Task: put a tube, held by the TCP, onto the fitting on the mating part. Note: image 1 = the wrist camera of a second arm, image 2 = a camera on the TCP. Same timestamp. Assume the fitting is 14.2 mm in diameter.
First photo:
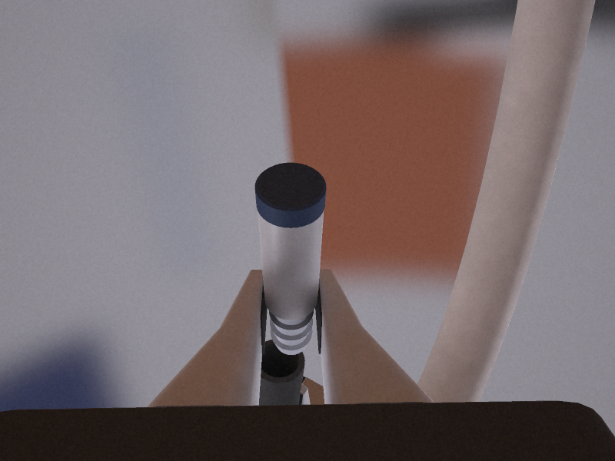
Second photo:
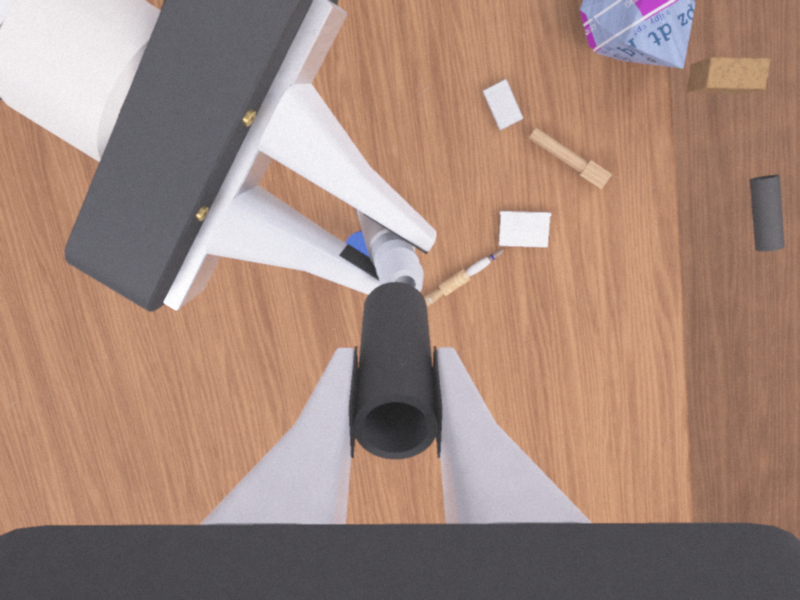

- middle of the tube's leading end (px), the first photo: (278, 359)
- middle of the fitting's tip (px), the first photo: (291, 340)
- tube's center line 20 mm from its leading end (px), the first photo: (276, 390)
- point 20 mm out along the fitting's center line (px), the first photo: (291, 366)
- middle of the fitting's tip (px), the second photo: (404, 285)
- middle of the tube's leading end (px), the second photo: (395, 309)
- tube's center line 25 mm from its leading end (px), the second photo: (395, 357)
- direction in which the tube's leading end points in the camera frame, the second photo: [0.00, -0.50, 0.87]
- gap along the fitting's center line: 9.4 mm
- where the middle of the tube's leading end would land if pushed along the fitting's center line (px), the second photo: (390, 294)
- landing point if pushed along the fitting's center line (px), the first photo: (278, 346)

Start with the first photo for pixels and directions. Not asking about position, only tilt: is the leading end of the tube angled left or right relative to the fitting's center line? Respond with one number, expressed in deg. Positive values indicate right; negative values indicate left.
4

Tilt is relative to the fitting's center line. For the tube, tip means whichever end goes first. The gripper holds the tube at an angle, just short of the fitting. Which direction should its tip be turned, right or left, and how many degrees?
Left, 4 degrees

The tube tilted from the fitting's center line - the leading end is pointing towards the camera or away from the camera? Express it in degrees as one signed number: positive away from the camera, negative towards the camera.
8

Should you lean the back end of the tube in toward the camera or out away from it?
away

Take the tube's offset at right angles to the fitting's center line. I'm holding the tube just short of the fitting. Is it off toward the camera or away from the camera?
It's off toward the camera.

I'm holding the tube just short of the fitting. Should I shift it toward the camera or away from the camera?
I should shift it away from the camera.

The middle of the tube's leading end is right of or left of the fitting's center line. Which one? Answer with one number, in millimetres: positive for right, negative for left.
-4.6

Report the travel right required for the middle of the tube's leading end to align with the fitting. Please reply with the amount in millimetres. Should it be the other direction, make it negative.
4.6
